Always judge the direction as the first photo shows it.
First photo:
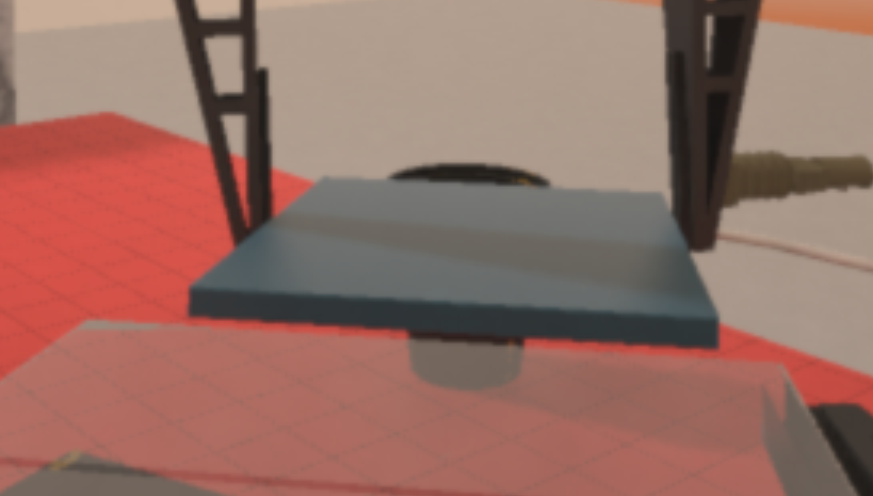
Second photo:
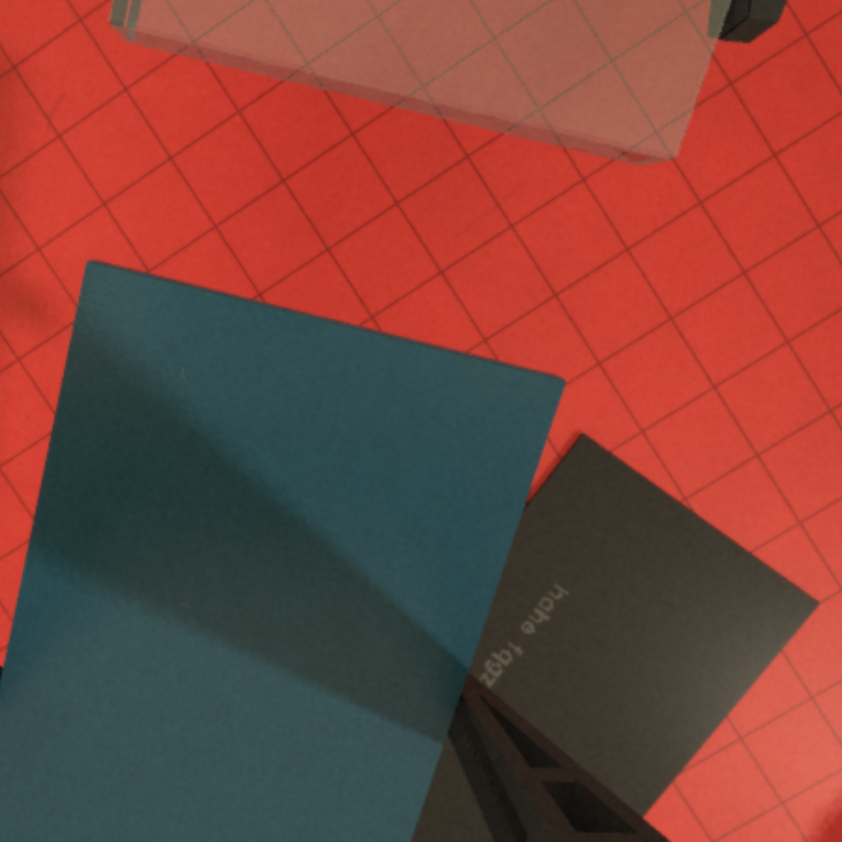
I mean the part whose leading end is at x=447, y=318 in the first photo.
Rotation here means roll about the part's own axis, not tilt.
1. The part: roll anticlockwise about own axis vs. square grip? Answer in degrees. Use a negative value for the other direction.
-4
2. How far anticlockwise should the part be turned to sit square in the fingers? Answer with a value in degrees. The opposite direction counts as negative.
4
